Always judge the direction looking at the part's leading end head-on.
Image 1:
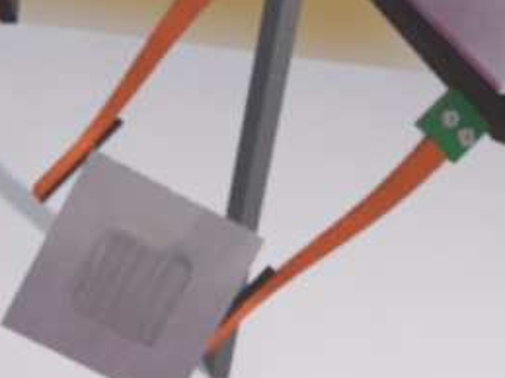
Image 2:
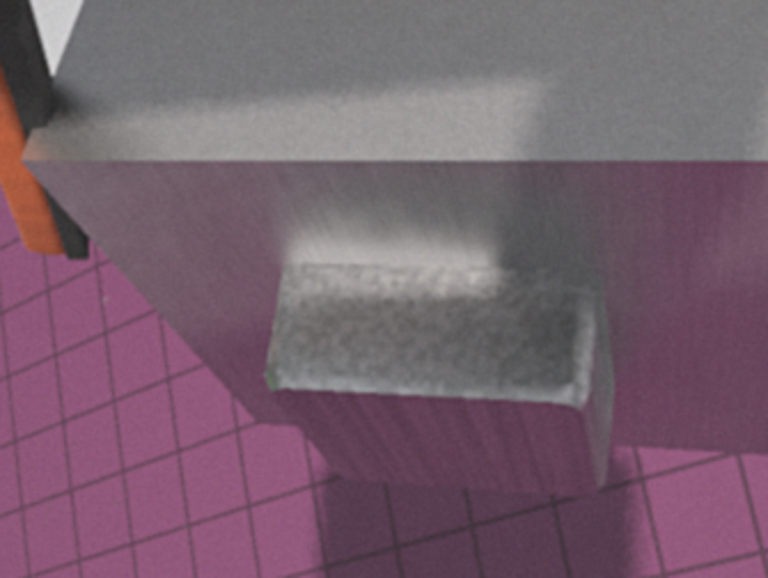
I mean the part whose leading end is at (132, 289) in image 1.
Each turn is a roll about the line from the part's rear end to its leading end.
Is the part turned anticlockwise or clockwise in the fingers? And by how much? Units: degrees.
17 degrees anticlockwise
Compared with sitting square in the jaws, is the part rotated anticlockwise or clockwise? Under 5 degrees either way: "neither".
anticlockwise
